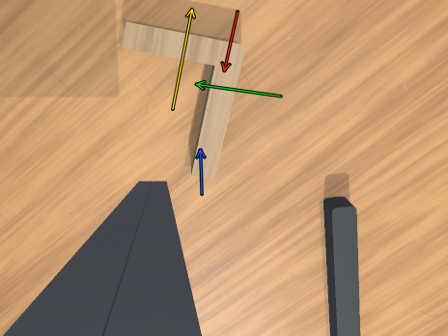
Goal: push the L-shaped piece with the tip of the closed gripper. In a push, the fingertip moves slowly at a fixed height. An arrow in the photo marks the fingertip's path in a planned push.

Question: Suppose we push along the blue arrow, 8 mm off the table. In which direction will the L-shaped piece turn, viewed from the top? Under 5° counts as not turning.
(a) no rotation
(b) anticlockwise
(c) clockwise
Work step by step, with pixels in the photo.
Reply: The push goes from [201, 194] to [200, 149].
In the photo, it goes mostly up.
The center of mass is at [198, 84].
The push's line passes through the center of mass.
Pushing up, through the center of mass, slides it with almost no turn.
Answer: a
